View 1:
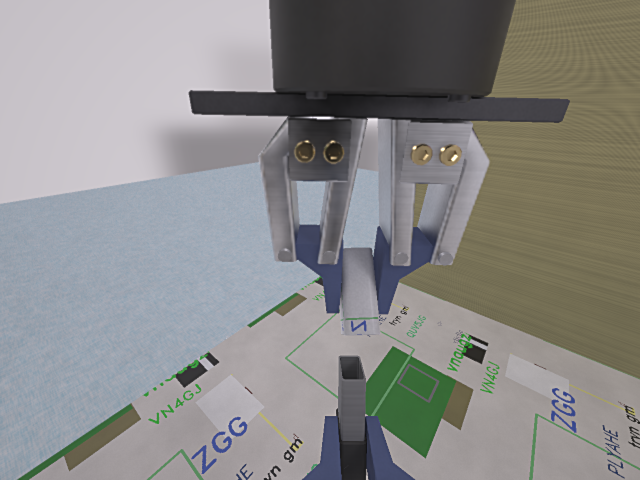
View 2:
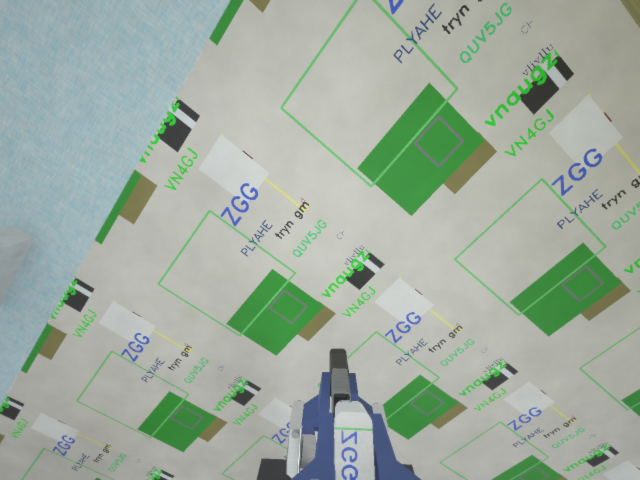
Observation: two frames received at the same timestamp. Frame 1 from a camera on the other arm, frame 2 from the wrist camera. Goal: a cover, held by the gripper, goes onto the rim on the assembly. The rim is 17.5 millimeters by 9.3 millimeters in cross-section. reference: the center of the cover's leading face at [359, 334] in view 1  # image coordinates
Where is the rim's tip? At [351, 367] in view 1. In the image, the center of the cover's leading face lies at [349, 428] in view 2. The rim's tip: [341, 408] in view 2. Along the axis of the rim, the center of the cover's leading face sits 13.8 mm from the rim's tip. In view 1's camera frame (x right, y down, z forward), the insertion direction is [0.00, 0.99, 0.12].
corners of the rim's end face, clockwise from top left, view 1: [338, 355], [359, 355], [366, 381], [341, 381]
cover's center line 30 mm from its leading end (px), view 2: [353, 446]
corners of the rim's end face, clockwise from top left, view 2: [332, 391], [350, 391], [350, 426], [331, 425]
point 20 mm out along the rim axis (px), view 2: [343, 438]
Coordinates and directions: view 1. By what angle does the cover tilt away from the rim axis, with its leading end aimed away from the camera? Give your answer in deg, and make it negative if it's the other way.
-24
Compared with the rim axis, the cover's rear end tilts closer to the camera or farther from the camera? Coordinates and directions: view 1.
farther
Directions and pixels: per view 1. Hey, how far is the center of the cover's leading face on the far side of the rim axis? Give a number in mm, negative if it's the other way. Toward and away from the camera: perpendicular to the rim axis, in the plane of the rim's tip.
0.5
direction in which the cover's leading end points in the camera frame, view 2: [0.06, 0.41, 0.91]
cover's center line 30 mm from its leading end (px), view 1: [353, 260]
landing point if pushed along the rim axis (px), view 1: [358, 367]
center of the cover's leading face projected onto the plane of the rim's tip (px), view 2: [347, 408]
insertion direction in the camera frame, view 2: [0.03, -0.01, 1.00]
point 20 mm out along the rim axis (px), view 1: [352, 319]
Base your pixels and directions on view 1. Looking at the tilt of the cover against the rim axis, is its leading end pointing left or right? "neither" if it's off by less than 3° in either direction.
right
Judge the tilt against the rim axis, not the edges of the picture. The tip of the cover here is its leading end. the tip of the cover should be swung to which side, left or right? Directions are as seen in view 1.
left
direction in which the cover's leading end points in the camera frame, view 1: [0.04, 0.95, -0.31]
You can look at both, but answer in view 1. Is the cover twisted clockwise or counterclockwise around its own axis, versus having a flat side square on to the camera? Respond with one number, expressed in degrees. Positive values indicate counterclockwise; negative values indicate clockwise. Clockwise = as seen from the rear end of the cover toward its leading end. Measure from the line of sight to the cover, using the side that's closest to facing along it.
8
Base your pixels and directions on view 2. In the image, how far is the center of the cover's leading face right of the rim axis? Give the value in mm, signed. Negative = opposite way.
3.1
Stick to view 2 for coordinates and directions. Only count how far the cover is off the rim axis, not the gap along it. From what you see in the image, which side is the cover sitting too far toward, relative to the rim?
The right
